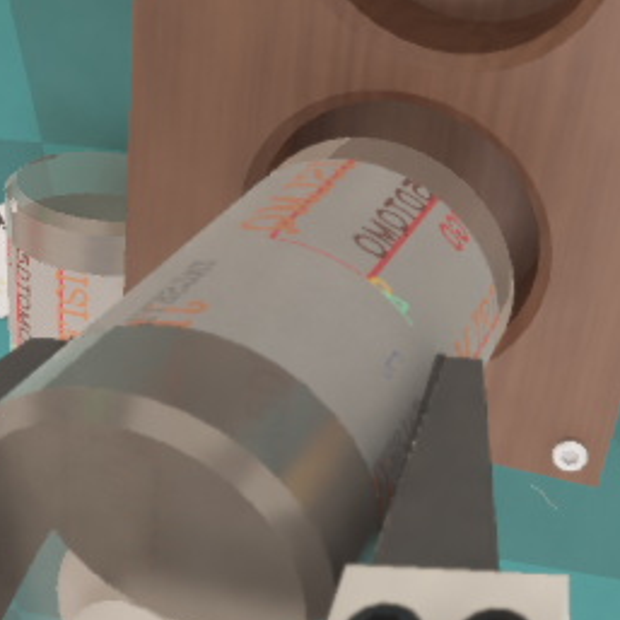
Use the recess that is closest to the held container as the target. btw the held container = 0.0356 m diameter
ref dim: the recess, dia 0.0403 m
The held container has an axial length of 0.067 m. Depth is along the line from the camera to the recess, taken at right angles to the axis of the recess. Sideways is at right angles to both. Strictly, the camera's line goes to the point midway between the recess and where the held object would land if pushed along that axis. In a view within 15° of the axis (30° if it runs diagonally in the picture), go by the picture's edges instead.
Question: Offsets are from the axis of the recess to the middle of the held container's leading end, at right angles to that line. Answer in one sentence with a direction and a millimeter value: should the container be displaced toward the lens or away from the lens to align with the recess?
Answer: It should be displaced 3.4 mm away from the lens.
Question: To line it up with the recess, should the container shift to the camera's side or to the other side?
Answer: the other side
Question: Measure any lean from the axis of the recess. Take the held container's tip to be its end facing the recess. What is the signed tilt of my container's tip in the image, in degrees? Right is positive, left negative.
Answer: 6°
